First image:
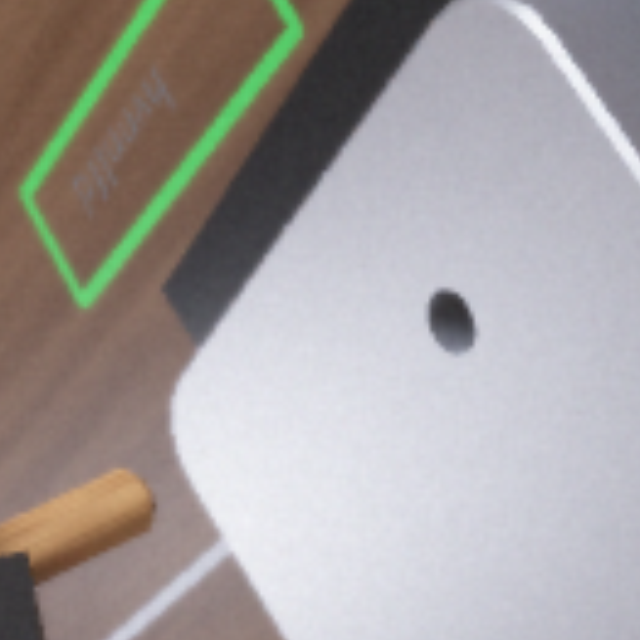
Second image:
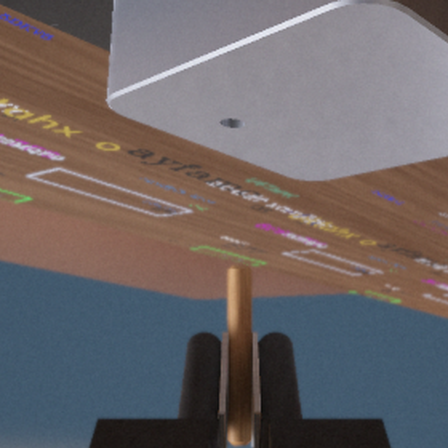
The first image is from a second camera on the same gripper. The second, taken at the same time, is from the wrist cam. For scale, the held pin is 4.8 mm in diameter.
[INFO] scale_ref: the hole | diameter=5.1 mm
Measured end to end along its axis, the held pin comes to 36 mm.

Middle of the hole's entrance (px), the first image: [451, 322]
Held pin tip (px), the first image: [141, 496]
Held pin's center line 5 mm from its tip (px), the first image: [82, 524]
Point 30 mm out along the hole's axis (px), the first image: [119, 454]
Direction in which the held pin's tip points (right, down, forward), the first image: [0.85, -0.41, 0.34]
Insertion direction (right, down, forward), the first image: [0.85, -0.35, 0.38]
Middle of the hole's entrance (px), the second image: [232, 123]
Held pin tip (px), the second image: [239, 266]
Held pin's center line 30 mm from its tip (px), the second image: [239, 415]
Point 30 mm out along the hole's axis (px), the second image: [222, 271]
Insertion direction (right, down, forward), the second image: [0.07, -1.00, 0.01]
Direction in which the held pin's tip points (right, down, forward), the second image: [0.00, -1.00, 0.00]
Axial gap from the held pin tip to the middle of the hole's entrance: 29 mm
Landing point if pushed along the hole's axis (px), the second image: [250, 124]
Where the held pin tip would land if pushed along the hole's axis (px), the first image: [455, 368]

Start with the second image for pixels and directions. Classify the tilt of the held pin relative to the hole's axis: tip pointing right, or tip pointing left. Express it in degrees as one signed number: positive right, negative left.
-4

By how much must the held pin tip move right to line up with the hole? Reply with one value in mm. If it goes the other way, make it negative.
-4

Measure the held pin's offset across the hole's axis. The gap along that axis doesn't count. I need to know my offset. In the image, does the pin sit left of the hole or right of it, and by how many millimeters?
Right of it, 4 mm
